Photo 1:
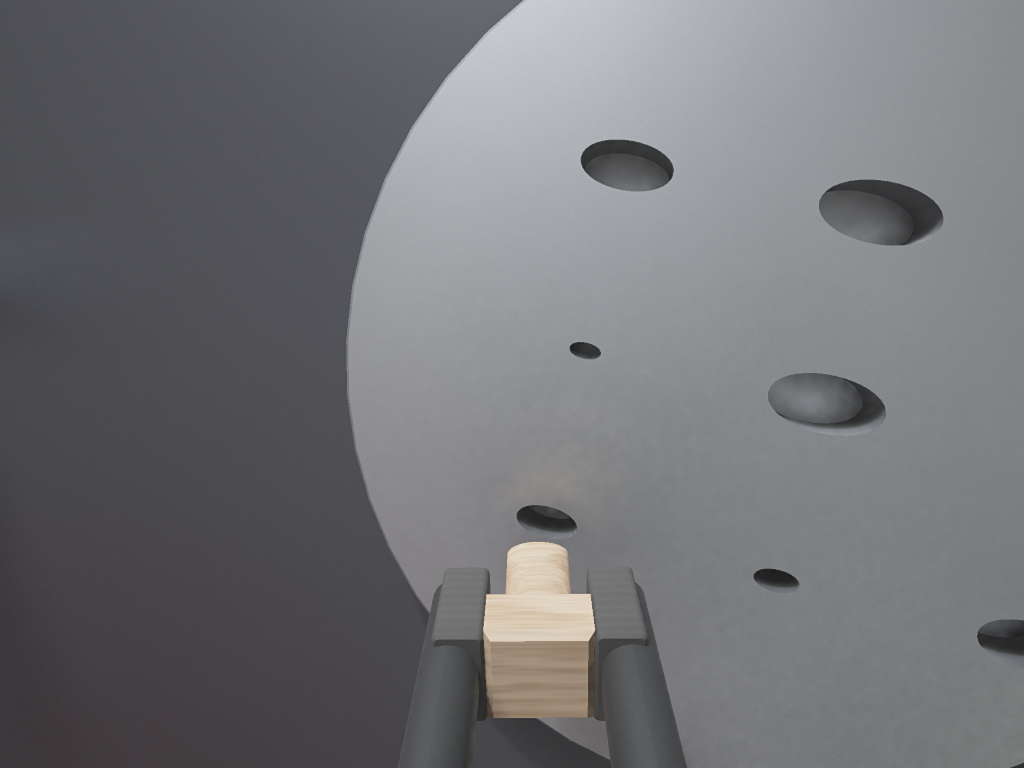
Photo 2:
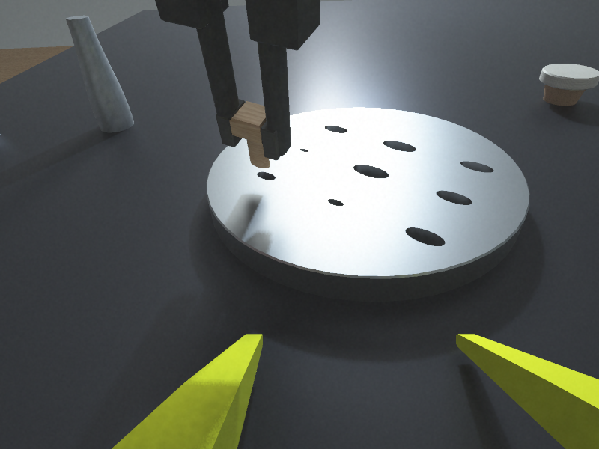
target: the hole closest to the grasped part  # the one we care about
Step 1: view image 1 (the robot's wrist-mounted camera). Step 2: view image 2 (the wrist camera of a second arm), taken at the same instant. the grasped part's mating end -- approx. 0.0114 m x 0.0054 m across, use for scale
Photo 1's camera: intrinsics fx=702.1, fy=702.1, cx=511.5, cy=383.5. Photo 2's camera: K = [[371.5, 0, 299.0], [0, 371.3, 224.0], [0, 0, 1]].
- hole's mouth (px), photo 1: [546, 521]
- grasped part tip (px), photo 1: [537, 554]
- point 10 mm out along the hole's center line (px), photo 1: [540, 538]
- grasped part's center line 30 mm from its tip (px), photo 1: [539, 669]
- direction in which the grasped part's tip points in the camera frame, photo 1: [0.02, -0.34, 0.94]
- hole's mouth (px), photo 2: [266, 175]
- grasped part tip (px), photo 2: [260, 163]
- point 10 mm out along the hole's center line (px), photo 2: [264, 159]
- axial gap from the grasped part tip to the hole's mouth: 9.2 mm
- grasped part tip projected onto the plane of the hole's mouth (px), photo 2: [262, 178]
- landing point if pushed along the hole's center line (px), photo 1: [543, 537]
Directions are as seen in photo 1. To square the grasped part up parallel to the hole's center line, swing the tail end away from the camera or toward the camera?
toward
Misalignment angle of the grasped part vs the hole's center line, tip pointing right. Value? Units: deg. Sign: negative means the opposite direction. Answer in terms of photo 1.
-11
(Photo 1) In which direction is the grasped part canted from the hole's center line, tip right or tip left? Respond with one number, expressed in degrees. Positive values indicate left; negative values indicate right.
11
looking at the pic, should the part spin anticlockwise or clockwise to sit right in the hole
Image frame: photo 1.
clockwise
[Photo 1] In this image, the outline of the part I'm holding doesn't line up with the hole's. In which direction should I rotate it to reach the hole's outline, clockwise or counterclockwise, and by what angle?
Clockwise, 12°.
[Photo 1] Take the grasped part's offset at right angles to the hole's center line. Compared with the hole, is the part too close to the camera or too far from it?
Too far
